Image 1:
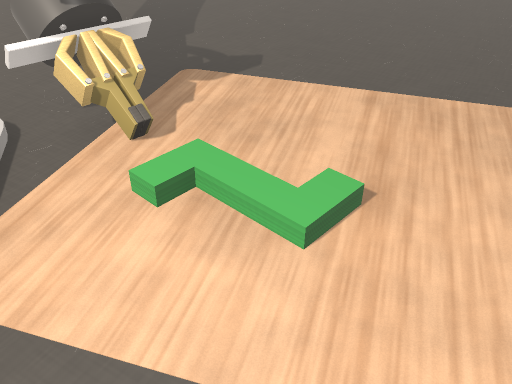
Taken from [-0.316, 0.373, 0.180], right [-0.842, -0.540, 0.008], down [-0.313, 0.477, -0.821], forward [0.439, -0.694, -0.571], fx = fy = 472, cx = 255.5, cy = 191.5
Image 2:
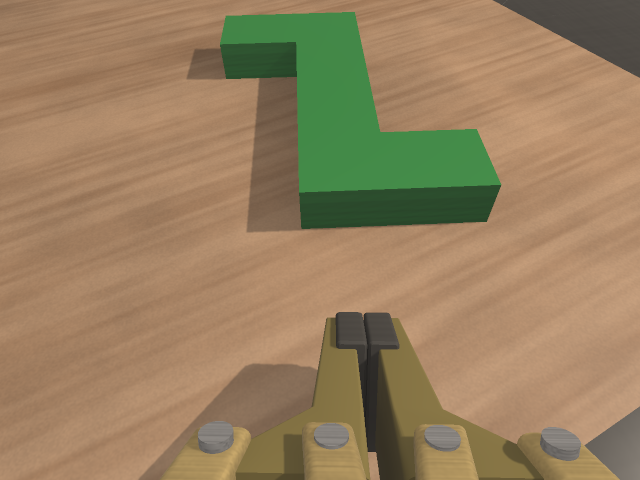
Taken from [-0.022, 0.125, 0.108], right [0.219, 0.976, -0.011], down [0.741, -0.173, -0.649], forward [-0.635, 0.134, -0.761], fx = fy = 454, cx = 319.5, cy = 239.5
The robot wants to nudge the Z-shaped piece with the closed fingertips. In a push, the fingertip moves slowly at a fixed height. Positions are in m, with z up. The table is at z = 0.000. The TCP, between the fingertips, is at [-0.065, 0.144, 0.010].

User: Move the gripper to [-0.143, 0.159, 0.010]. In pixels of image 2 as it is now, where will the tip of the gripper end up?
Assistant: [342, 147]

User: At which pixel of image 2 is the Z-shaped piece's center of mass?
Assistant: [333, 100]

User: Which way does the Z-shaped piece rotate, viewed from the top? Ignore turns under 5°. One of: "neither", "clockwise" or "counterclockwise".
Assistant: neither
